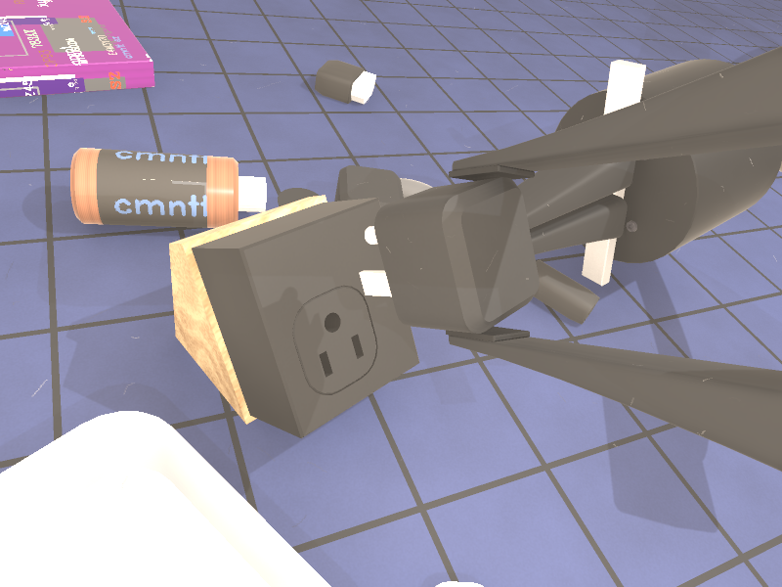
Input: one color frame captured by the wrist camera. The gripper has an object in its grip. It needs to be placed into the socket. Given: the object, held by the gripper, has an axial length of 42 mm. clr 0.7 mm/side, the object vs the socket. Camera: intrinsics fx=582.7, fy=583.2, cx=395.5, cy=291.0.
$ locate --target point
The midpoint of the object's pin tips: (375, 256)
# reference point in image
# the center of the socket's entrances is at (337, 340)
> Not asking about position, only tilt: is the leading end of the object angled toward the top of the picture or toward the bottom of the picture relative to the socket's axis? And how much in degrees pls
down, 2°
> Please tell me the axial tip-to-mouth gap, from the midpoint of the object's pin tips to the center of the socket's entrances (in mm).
24.5 mm
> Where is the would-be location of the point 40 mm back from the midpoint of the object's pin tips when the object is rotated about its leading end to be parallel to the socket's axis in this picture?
(494, 259)
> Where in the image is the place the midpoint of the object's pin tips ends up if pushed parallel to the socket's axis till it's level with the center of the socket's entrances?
(323, 255)
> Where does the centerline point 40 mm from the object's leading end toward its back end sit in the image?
(495, 253)
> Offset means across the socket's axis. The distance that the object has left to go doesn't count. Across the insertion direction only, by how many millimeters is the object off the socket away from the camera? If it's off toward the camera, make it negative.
-9.0 mm
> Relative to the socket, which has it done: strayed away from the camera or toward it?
toward
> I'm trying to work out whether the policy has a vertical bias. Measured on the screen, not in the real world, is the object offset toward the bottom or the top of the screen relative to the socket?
Top
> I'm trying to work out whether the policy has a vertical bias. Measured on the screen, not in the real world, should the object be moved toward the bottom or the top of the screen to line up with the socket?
Bottom
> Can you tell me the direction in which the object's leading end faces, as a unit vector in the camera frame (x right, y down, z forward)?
[-0.67, -0.03, 0.75]
